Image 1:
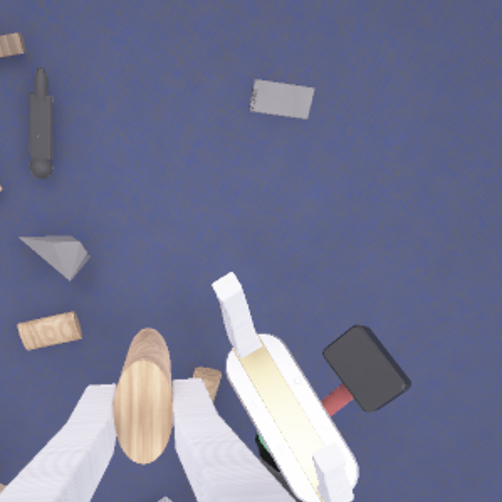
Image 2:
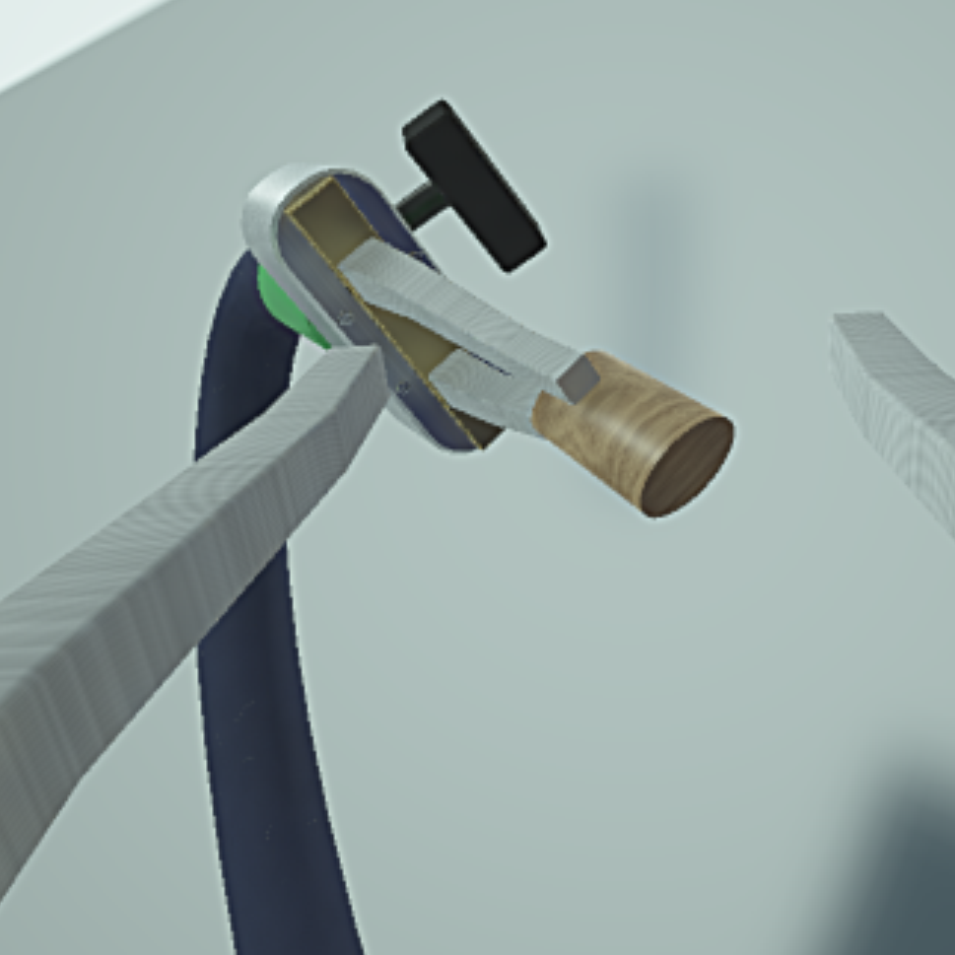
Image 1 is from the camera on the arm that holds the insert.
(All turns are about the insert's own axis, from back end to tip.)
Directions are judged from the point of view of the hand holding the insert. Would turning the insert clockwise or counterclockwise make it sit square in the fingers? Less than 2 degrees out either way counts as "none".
counterclockwise
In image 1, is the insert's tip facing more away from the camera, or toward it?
away
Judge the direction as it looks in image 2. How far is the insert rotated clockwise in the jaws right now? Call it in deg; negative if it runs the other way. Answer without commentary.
-5
